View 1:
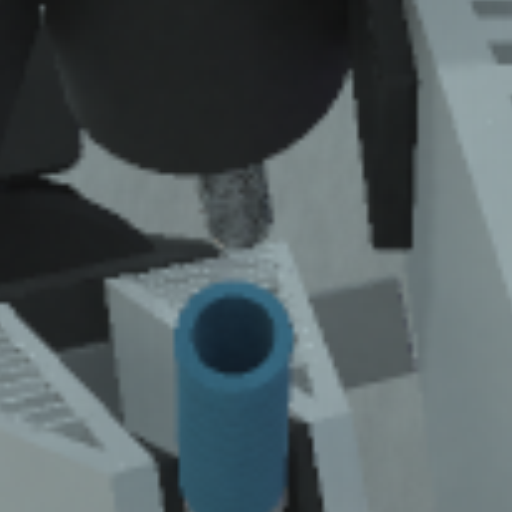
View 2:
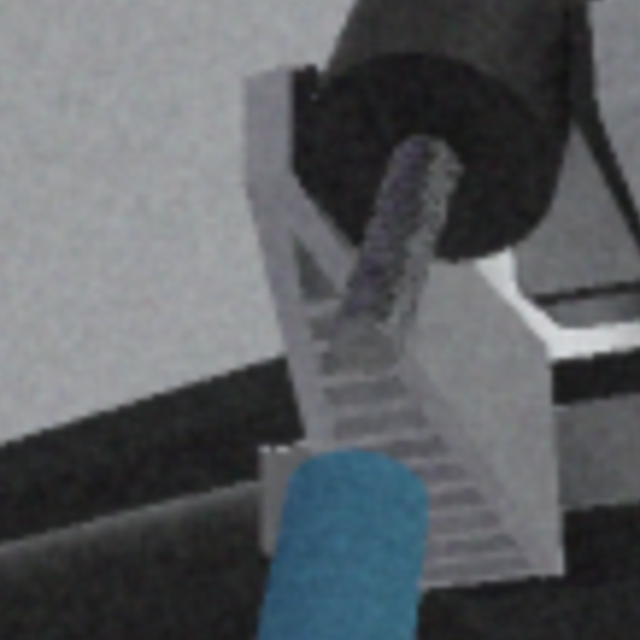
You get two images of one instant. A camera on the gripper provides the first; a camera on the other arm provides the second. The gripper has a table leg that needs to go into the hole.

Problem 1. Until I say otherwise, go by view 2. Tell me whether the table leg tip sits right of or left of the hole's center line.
left
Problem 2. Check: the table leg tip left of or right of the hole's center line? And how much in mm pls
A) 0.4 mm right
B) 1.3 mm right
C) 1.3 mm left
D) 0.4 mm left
C
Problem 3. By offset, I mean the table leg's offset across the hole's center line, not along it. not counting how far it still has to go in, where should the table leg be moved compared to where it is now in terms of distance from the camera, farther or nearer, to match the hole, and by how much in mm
farther, 2.0 mm
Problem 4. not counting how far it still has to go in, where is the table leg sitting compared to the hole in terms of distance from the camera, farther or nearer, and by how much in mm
nearer, 2.0 mm
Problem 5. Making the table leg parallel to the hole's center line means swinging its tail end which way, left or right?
left
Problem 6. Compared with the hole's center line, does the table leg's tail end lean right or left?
right
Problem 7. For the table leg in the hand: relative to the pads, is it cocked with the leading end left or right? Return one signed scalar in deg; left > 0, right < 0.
7
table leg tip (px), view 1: (239, 220)
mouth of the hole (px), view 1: (233, 334)
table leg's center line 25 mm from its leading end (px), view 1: (203, 32)
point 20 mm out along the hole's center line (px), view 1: (235, 197)
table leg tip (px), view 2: (363, 349)
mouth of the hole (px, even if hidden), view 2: (357, 498)
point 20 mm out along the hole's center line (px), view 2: (387, 311)
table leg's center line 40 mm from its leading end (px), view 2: (466, 49)
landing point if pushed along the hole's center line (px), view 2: (342, 477)
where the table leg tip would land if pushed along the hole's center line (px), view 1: (238, 309)
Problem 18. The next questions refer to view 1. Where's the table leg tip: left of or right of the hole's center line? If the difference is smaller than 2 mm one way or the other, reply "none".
none
